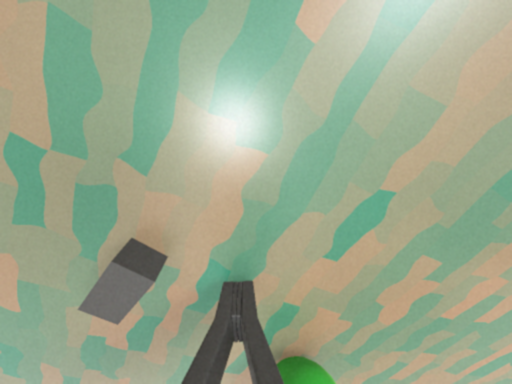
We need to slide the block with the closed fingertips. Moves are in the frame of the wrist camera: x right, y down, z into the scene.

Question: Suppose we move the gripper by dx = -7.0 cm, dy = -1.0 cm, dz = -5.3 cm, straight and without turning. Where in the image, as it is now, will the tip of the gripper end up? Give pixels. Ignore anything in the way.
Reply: [35, 342]

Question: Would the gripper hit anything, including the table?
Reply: No

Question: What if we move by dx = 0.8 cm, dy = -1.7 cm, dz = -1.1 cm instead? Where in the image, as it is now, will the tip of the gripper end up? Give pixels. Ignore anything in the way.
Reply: [250, 274]
